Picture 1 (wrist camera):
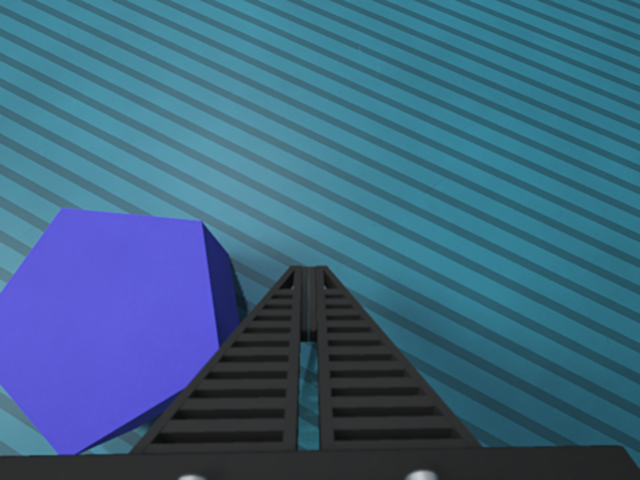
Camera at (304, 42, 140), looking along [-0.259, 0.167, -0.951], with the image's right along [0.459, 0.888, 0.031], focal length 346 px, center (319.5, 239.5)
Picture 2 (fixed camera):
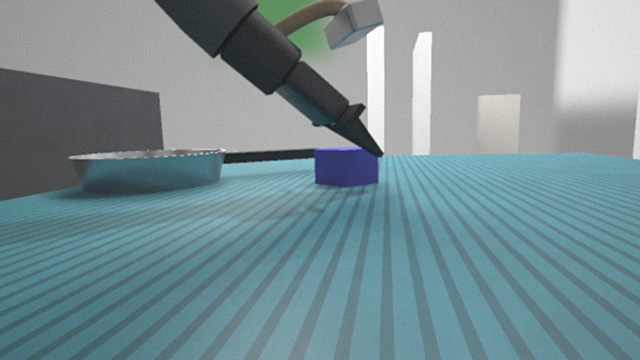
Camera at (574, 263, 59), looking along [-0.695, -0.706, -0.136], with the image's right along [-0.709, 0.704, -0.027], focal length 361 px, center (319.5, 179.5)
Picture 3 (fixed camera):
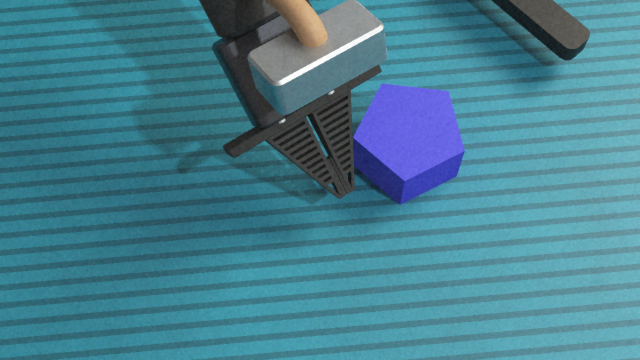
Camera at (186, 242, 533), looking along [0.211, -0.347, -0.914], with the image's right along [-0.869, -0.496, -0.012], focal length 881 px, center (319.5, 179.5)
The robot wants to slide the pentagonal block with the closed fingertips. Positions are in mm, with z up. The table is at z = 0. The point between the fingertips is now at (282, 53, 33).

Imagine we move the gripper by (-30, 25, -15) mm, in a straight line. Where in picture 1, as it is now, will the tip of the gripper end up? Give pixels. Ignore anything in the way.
(331, 183)

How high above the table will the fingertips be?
18 mm

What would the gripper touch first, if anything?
Nothing
